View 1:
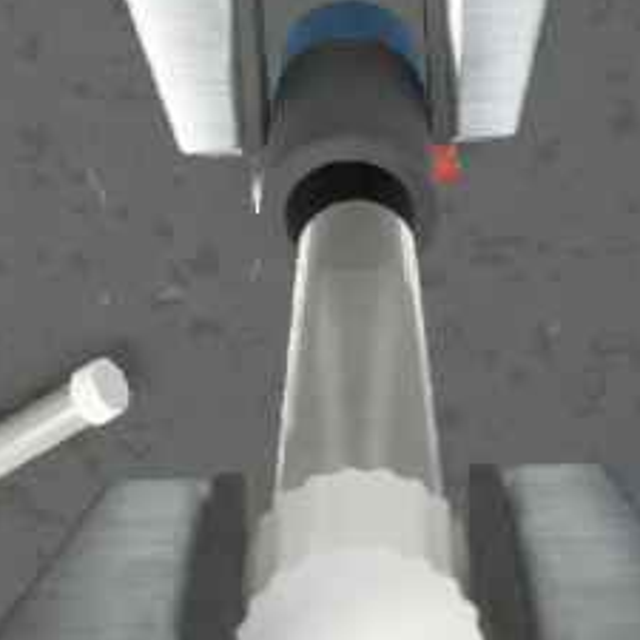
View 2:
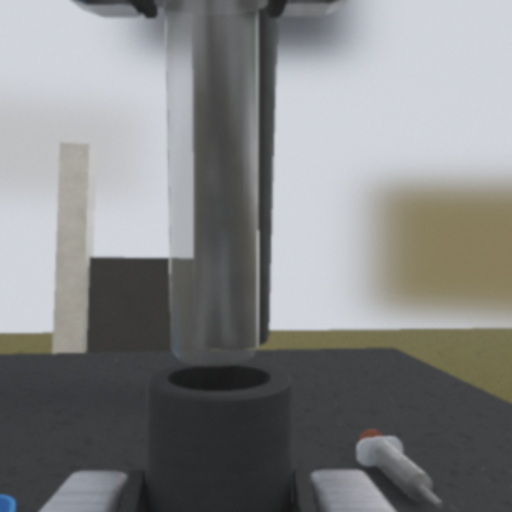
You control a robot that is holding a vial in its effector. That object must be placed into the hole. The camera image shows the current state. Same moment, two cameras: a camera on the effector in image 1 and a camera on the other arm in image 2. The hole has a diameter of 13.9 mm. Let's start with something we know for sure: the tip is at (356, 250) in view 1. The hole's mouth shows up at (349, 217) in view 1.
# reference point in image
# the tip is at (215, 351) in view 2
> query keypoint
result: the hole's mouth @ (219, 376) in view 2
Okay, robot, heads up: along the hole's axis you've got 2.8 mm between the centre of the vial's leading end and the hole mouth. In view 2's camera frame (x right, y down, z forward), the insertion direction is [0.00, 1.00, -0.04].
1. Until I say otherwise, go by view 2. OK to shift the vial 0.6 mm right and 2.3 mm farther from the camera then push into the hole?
No. That move goes the wrong way. Tilt the vial's tail end 8.4° farther from the camera, pivoting on its tip. Shift the vial 0.6 mm right and 2.3 mm closer to the camera. Then push it straight in.
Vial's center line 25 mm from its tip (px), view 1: (358, 384)
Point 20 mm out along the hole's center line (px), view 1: (348, 339)
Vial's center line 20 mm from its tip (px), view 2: (213, 208)
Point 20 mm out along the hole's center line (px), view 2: (219, 227)
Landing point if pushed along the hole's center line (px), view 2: (215, 372)
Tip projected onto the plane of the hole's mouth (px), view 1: (356, 235)
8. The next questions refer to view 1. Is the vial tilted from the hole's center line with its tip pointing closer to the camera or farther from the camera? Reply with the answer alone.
Farther
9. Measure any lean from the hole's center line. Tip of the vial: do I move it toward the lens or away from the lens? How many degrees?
Toward the lens, 8.4°
